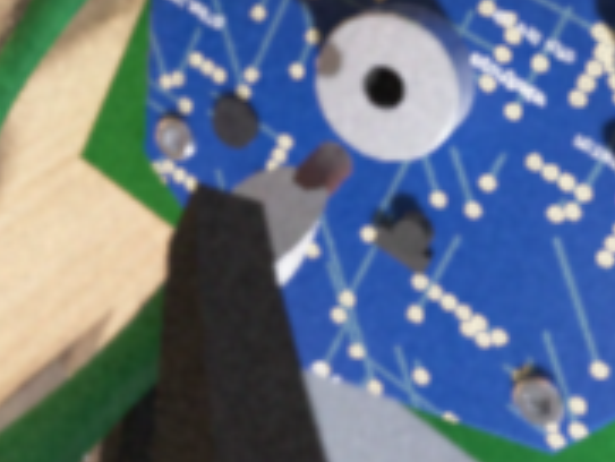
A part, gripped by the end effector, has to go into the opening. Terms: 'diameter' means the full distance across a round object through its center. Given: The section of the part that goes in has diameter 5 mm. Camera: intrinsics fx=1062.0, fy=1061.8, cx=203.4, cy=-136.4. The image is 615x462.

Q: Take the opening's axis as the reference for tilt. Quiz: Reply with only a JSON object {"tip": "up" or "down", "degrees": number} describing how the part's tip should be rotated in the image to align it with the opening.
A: {"tip": "down", "degrees": 11}
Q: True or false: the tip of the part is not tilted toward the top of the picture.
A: False
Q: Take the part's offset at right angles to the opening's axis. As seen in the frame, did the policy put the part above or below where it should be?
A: Below
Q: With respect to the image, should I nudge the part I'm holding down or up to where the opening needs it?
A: up
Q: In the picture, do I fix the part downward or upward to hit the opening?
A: Fix it upward in the picture.
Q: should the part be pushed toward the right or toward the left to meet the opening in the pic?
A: toward the right
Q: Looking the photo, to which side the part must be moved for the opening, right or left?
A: Right
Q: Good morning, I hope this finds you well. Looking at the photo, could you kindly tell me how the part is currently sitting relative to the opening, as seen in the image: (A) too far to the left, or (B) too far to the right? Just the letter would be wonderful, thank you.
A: A
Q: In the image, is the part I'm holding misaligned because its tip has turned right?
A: Yes
